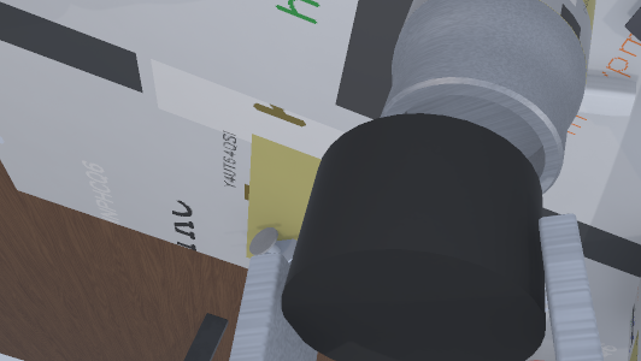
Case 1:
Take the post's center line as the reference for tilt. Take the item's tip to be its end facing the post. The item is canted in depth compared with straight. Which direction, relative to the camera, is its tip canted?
Away from the camera
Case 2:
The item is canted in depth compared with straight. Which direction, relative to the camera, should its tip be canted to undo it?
Toward the camera
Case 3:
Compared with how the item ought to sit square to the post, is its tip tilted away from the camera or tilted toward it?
Away from the camera
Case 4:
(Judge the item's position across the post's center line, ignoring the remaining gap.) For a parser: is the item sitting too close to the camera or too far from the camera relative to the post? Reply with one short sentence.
It is too far from the camera.
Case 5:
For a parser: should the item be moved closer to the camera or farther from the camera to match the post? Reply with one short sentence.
It should be moved closer to the camera.
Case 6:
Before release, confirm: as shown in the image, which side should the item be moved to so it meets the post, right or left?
Right
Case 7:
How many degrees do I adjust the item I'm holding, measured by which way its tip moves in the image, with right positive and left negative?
6.9°
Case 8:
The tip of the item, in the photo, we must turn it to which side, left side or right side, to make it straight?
right
